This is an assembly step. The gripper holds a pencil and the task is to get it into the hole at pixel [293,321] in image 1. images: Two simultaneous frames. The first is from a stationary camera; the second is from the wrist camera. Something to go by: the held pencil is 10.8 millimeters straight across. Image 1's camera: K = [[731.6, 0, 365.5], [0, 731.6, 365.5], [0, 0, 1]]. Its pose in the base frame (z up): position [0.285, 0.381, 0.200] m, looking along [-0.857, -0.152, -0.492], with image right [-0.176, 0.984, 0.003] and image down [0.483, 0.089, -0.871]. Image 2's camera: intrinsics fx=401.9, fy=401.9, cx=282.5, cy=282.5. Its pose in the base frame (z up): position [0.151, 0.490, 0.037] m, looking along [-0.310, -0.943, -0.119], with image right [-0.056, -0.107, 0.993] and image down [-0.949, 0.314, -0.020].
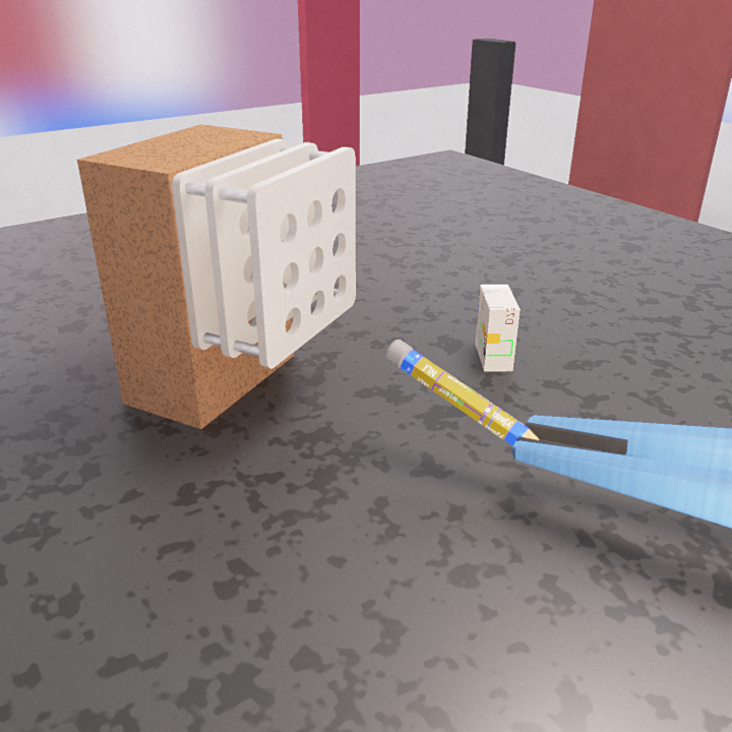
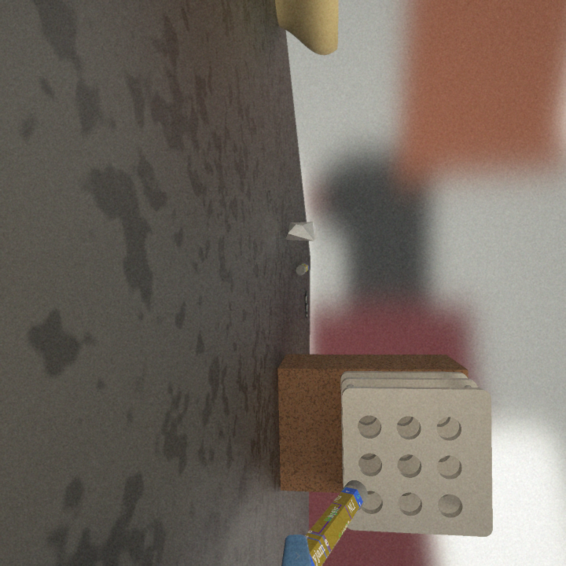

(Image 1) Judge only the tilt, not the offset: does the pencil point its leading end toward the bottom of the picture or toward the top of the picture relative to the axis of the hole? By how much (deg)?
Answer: 20° up
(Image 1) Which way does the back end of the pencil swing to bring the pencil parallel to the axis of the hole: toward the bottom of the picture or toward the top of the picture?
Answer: Up
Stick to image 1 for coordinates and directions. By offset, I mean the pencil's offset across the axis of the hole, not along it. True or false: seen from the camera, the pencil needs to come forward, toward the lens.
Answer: True
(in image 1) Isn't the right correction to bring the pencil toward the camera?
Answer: Yes
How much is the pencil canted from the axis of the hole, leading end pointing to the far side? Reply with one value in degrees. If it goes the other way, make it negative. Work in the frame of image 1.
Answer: -4
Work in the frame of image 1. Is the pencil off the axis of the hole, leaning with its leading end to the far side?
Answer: No
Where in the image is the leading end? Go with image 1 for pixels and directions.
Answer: [391, 348]
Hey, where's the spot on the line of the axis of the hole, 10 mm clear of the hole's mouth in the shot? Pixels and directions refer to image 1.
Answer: [312, 326]
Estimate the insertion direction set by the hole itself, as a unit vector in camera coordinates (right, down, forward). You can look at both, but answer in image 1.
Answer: [-0.89, -0.23, 0.40]
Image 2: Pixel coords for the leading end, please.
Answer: [356, 491]
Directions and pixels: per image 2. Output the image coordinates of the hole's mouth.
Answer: [369, 427]
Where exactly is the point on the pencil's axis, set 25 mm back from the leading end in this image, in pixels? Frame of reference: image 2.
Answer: [339, 514]
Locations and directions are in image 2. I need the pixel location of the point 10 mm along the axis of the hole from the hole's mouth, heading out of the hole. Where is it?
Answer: [371, 434]
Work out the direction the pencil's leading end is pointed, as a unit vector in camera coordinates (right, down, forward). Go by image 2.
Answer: [0.44, 0.08, 0.89]
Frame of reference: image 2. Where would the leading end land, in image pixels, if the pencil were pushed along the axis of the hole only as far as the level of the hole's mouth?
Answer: [352, 452]
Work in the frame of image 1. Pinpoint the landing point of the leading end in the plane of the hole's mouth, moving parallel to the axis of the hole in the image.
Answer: [310, 328]
